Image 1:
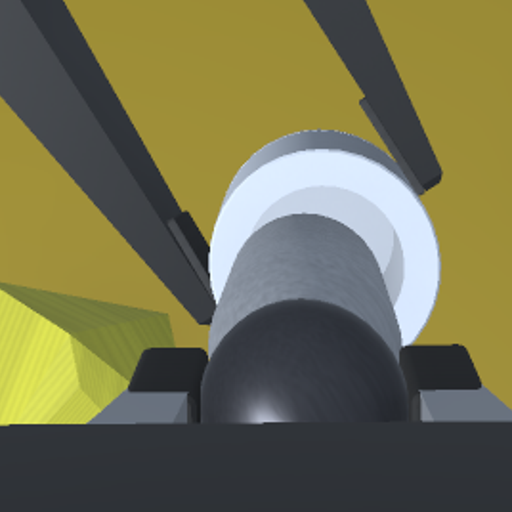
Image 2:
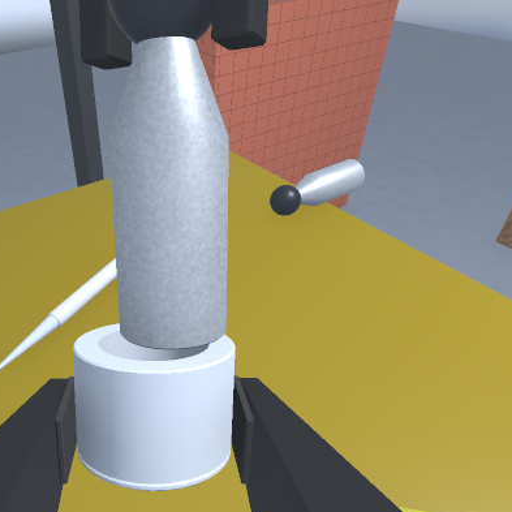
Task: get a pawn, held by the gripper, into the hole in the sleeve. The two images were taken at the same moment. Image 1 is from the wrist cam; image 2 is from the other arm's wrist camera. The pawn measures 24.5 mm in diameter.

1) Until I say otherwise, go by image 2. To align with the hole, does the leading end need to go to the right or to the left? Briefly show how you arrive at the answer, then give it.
Leading end at (172, 330), hole at (153, 341)
Gap along the axis ≈ 2.4 mm
Pushed straight in, it lands at (172, 339)
Its miss has a component of 18.9 px to the right
Scale that way ≈ 4.32 px/mm
Offset = 18.9 / 4.32 = 4.4 mm
=> Left
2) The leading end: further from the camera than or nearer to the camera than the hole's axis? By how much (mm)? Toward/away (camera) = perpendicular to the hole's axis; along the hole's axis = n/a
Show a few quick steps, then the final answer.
Image 2: leading end at (172, 330), hole at (153, 341)
Image 1: leading end at (305, 291), hole at (324, 265)
Let g be the gap along the axis, d the offset away from image 2's camera, and s the offset to the right in image 2
s ≈ 4.4 mm
In image 2 it looks 2.7 mm out along the axis: 0.95 g + 0.31 d - 0.01 s = 2.7
In image 1 it looks 3.8 mm out along the axis: 0.22 g + 0.87 d + 0.44 s = 3.8
Solving: g = 2.4 mm, d = 1.5 mm
=> Further, 1.5 mm
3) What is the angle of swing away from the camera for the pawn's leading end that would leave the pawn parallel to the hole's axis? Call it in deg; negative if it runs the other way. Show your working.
If it were straight, the pawn would be seen about 73° from end-on
It's seen about 70° from end-on
Its back end leans 73 - 70 = 3° nearer to the camera, so its leading end points further from the camera
=> -3
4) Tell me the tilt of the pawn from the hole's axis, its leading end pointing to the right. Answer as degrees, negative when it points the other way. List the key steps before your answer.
Leading end at (172, 330)
50 mm back along its center line: (167, 95)
If it were straight, that would be at (174, 97)
The difference has a component of 7.7 px to the left
At about 4.94 px/mm, that's 7.7 / 4.94 = 1.6 mm
Its back end leans asin(1.6 / 50) = 2° that way, so its leading end points to the right
=> +2
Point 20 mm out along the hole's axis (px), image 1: (326, 297)
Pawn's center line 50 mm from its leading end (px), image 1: (304, 365)
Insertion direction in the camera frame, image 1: [0.08, 0.03, 1.00]
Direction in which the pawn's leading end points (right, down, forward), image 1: [0.09, 0.10, 0.99]
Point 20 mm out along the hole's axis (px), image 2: (153, 255)
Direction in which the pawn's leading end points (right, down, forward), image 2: [0.04, 0.95, 0.31]
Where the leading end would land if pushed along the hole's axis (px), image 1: (305, 287)
